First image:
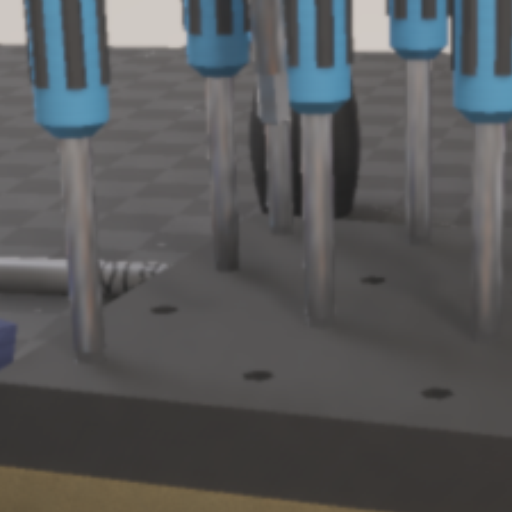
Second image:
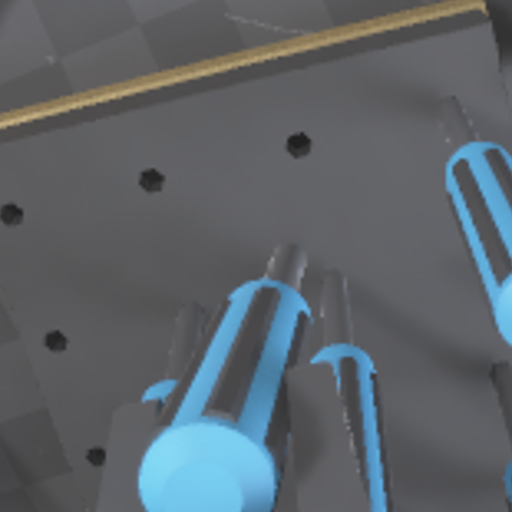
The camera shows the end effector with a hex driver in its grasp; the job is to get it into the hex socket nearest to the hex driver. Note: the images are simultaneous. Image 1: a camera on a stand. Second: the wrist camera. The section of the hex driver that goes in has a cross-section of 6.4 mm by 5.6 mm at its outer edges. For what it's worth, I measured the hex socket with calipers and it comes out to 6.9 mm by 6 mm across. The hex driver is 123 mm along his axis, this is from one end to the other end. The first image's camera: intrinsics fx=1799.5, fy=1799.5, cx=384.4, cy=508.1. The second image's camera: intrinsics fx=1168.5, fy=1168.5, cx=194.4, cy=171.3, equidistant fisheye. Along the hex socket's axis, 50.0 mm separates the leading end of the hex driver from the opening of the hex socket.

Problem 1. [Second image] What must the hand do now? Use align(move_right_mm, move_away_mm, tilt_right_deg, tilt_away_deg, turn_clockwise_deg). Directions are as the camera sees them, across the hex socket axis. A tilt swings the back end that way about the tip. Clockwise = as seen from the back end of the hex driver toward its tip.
align(1.6, -6.1, 4, 10, 0)
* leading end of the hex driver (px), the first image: [274, 119]
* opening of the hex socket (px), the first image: [258, 375]
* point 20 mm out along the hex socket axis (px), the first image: [255, 278]
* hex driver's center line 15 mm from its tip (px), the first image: [269, 43]
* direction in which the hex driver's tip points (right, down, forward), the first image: [0.04, 0.83, 0.56]
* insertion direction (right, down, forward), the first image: [0.01, 0.92, 0.39]
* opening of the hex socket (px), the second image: [298, 145]
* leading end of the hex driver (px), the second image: [293, 248]
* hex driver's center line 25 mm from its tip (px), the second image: [282, 276]
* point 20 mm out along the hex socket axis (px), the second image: [299, 172]
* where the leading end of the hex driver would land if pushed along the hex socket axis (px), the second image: [292, 169]
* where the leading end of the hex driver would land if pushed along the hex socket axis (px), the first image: [282, 368]

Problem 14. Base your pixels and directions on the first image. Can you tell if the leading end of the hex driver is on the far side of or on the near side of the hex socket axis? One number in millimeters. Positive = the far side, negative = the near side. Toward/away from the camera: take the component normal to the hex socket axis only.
4.1

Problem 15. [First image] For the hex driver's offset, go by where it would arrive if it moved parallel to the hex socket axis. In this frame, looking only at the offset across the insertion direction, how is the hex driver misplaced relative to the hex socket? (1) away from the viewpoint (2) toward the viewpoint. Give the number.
1
